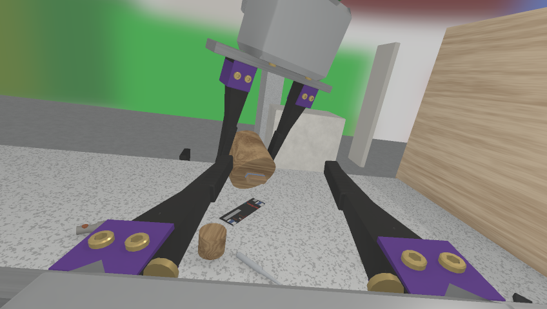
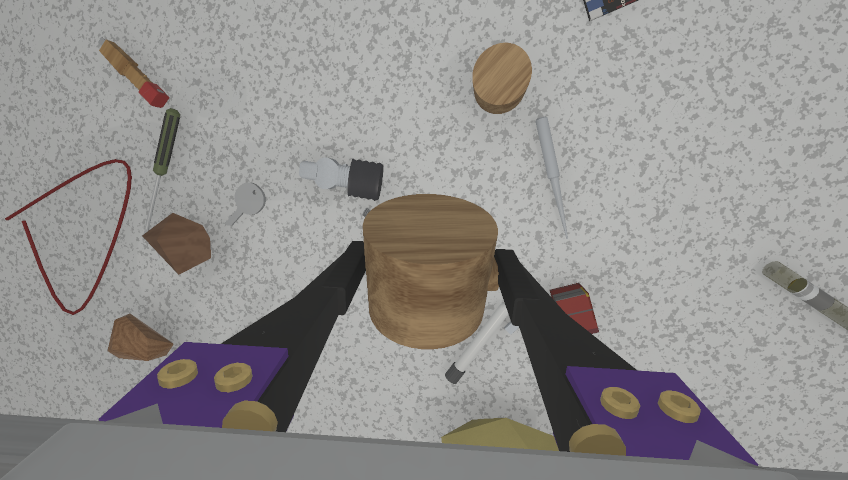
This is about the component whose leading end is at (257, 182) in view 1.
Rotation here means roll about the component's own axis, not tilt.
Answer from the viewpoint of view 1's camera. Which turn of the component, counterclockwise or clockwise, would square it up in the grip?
counterclockwise

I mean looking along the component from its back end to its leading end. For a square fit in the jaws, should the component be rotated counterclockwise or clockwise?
clockwise

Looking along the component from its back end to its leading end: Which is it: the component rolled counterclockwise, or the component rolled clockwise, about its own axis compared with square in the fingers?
counterclockwise
